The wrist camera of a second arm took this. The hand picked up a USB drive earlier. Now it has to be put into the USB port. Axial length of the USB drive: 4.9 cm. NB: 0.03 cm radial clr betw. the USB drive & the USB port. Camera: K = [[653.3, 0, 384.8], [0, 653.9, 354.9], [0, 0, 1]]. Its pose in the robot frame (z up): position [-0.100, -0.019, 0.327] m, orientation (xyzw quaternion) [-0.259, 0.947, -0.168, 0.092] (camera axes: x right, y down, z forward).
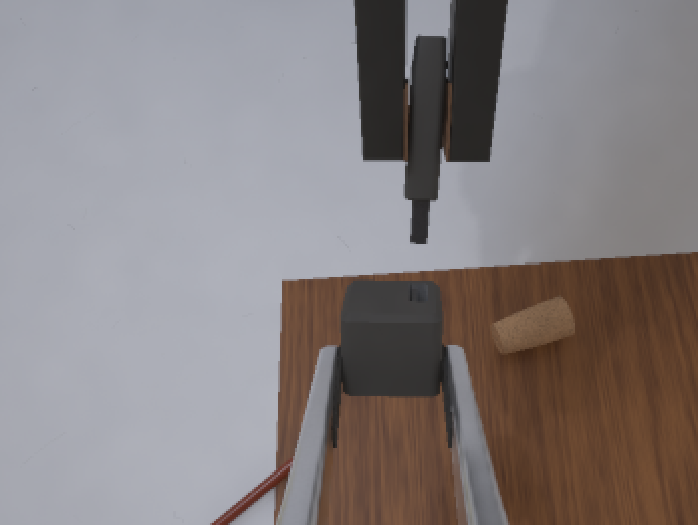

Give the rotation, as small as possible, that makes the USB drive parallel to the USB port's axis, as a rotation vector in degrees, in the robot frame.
[-1, 1, 2]
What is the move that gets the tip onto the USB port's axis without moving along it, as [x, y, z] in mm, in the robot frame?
[-0.7, 1.1, 1.1]
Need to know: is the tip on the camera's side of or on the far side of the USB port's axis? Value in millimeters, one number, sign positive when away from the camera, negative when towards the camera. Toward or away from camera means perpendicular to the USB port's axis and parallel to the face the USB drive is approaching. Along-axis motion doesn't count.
1.7
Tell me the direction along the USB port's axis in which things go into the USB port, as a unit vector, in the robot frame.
[-0.29, 0.58, -0.76]
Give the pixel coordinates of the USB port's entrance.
(417,292)
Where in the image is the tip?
(418,237)
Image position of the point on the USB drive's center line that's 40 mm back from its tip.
(429,77)
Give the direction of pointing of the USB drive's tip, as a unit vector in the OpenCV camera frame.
[-0.04, 0.88, 0.46]
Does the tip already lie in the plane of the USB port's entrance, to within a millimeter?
no
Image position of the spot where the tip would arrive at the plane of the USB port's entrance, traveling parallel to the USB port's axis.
(417,290)
